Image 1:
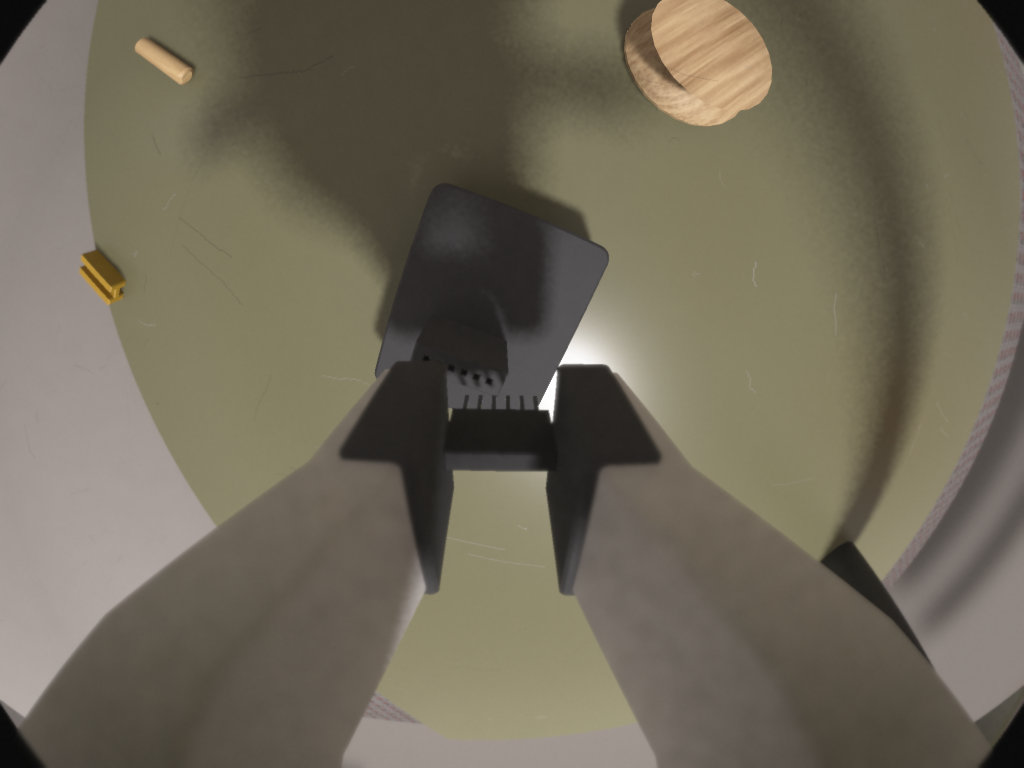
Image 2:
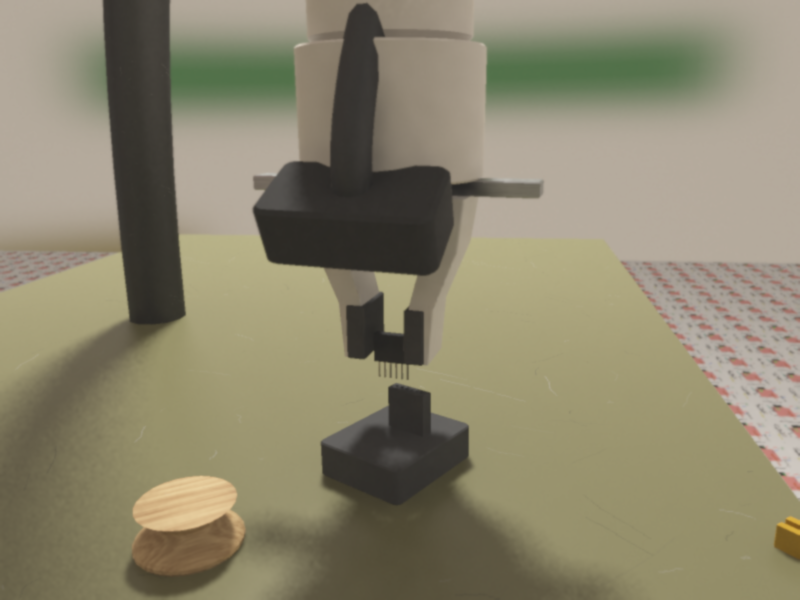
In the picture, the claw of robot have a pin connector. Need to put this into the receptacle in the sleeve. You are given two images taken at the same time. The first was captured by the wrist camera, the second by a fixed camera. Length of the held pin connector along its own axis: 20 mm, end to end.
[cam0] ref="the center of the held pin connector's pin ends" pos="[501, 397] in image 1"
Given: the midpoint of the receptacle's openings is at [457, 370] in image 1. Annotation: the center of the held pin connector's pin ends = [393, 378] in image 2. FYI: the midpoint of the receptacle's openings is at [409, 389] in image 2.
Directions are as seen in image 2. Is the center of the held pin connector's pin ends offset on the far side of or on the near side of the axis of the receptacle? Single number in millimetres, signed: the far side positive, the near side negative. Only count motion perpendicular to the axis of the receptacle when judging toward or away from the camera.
+6.7
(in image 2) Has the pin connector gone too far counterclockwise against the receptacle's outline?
Yes
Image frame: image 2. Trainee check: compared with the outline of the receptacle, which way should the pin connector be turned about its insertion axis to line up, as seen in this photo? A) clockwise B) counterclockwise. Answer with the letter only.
A
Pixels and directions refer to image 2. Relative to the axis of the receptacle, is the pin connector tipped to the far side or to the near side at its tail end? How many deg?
near side, 1 degree
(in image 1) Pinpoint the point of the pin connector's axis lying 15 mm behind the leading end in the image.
[500, 442]
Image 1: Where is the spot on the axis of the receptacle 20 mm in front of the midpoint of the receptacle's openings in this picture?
[444, 428]
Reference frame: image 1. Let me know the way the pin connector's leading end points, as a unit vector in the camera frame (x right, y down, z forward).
[-0.02, -0.44, 0.90]
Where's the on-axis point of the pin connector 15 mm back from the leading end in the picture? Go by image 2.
[393, 344]
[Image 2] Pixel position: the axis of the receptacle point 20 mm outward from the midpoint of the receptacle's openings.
[408, 343]
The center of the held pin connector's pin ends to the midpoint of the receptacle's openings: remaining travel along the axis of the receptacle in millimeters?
2.4 mm
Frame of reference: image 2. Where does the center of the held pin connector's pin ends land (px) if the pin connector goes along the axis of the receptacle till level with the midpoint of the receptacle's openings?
[393, 383]
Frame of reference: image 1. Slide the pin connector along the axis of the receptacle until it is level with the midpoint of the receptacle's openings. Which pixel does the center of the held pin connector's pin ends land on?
[500, 391]
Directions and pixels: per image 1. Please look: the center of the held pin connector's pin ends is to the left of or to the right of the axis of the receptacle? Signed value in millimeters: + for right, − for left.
+8.6
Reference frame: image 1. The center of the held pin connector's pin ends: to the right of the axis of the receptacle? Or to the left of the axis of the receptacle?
right
